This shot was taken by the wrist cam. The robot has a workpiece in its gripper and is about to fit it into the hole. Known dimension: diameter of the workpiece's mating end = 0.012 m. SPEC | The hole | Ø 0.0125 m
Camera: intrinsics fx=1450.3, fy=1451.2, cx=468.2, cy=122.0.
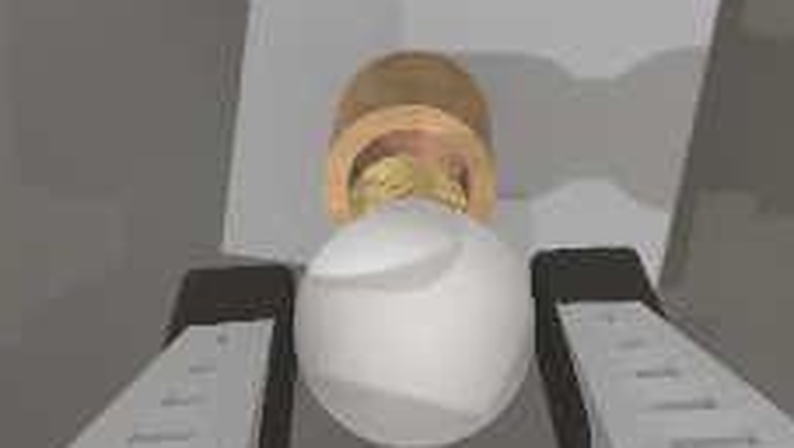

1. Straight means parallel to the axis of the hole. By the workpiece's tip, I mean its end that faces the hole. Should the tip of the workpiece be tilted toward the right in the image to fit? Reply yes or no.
yes

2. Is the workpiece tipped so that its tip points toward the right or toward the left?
Its tip points toward the left.

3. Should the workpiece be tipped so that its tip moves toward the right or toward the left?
Its tip should move toward the right.
